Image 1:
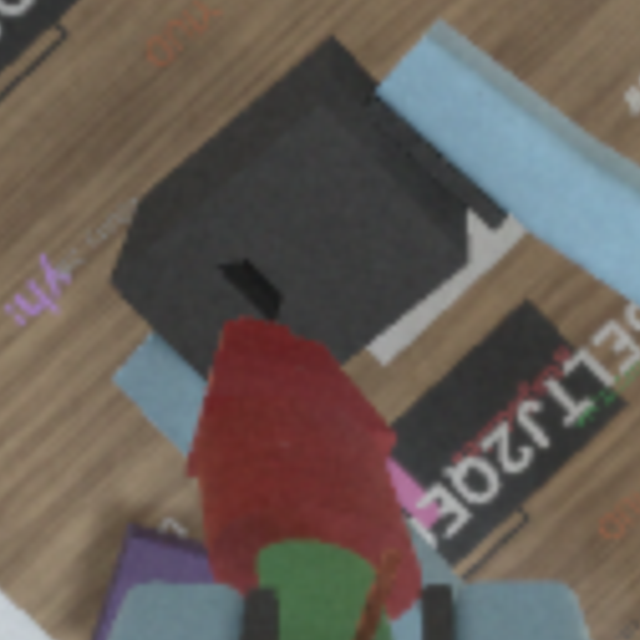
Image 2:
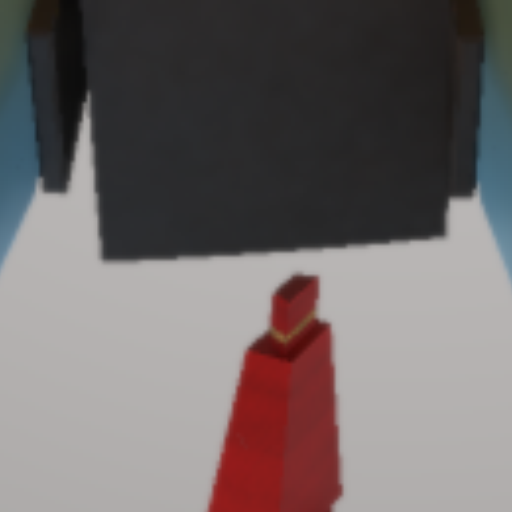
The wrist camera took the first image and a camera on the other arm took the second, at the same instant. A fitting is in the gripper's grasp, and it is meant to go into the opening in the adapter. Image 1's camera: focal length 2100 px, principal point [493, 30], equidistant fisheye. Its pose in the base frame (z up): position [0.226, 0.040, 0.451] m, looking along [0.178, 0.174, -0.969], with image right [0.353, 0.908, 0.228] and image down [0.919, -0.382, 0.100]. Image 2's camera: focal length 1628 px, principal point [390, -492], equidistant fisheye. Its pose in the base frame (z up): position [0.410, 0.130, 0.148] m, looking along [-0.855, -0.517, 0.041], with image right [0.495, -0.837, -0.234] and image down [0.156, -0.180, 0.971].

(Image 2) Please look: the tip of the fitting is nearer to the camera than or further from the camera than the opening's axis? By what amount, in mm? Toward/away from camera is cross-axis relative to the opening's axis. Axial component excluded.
Nearer, 1.4 mm
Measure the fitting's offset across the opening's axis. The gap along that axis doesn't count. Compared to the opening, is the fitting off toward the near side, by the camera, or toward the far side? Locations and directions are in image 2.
Toward the near side, 1.4 mm.
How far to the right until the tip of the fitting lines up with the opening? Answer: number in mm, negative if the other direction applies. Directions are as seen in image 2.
0.9
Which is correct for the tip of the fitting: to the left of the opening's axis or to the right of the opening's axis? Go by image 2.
Left
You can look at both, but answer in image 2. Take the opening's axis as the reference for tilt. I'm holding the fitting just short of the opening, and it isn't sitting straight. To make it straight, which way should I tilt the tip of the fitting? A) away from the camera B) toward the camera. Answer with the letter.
B
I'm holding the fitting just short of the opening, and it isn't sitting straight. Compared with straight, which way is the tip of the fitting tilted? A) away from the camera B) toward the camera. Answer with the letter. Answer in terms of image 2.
A
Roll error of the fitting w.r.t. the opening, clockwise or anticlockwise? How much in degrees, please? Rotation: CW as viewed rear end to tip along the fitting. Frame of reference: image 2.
Anticlockwise, 31°
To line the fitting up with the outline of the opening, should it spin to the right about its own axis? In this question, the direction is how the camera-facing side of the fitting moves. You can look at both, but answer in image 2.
Yes
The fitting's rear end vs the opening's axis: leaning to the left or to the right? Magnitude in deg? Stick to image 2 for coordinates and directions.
Left, 6°
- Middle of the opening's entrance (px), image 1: [255, 287]
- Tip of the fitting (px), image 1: [262, 331]
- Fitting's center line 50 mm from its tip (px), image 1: [312, 552]
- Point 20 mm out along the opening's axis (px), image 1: [241, 358]
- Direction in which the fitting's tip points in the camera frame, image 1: [-0.18, -0.24, 0.95]
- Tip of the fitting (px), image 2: [294, 285]
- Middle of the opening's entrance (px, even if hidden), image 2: [299, 181]
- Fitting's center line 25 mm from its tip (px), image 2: [276, 480]
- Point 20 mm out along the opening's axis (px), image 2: [304, 340]
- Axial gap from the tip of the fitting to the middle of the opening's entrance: 12.0 mm
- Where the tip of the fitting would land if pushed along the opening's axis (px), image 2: [290, 188]
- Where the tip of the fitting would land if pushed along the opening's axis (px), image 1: [270, 289]
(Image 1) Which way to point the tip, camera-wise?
Toward the camera.
